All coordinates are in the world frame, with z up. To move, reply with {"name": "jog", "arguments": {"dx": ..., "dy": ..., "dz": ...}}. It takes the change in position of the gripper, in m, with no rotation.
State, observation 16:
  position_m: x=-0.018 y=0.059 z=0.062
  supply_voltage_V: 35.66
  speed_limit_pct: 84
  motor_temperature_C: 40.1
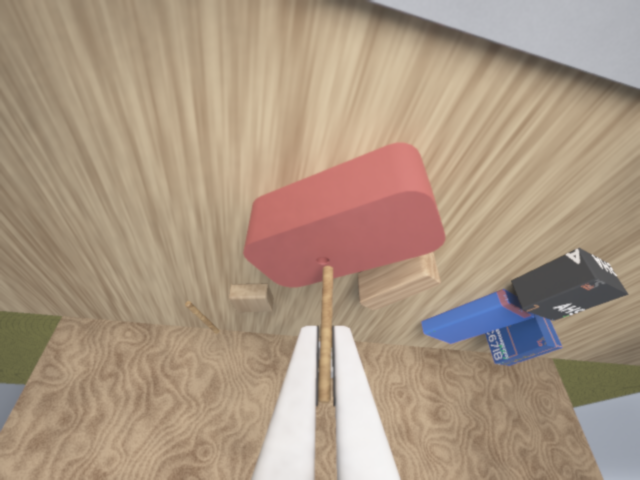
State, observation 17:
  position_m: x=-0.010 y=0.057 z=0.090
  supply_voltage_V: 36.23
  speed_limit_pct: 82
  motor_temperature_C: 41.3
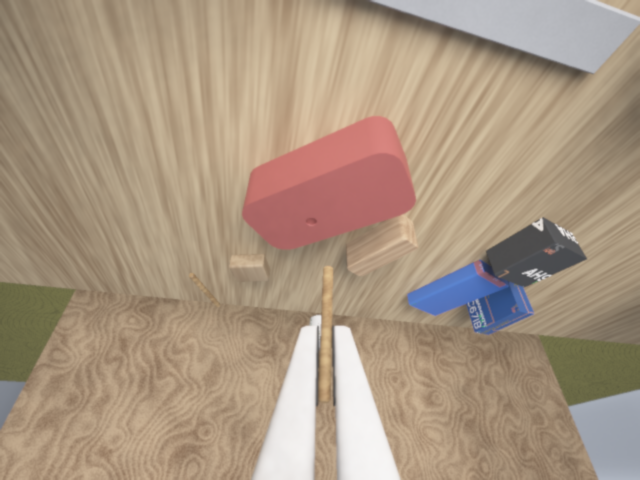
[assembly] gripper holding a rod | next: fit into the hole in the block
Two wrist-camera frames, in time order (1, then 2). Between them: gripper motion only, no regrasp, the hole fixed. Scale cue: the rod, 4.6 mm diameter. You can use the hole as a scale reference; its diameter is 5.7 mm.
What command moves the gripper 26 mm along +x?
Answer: {"name": "jog", "arguments": {"dx": 0.026, "dy": 0.000, "dz": 0.000}}

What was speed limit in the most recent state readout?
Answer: 82%
